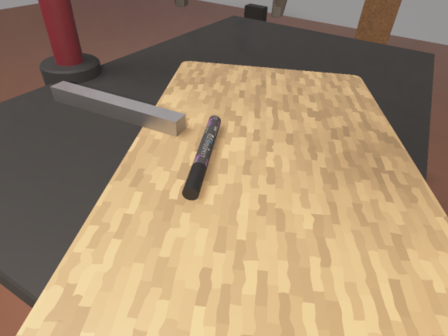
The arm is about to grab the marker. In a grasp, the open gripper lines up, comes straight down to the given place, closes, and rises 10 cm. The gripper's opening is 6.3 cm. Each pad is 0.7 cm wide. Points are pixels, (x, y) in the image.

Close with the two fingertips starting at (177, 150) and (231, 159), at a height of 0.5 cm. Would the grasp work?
Yes
